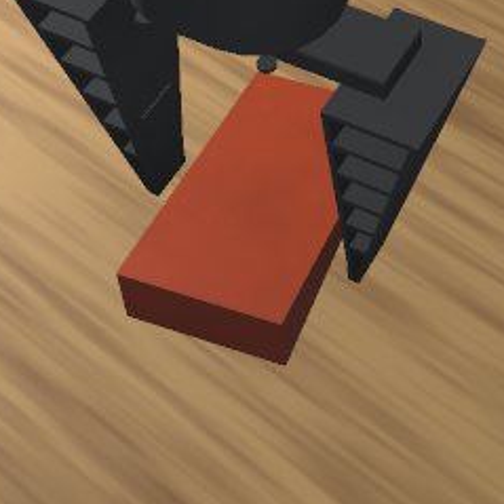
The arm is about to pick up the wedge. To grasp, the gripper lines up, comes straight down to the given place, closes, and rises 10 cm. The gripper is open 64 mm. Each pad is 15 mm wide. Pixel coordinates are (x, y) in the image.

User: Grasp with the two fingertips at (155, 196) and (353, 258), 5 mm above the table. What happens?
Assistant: It's held firmly, and lifts cleanly.
